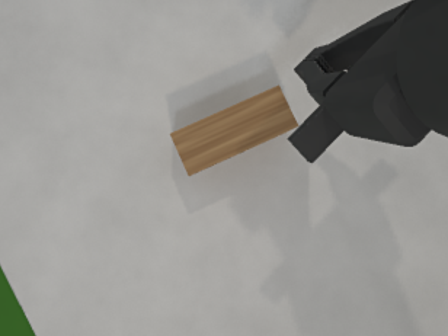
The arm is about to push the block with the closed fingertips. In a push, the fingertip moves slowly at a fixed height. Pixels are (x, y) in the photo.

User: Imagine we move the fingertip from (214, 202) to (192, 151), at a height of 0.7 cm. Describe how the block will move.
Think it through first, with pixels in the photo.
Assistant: In the photo, it goes mostly up.
The center of mass is at (231, 133).
The push's line passes left of the center of mass.
Pushing up, left of the center of mass, turns it clockwise.
Answer: It slides, and turns clockwise by about 30° (seen from above).
